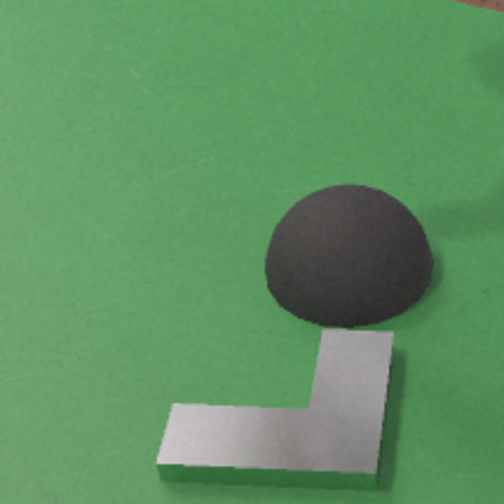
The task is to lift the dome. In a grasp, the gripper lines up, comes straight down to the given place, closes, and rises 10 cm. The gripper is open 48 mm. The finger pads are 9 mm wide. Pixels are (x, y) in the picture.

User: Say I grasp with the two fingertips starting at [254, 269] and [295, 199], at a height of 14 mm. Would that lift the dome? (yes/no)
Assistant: no
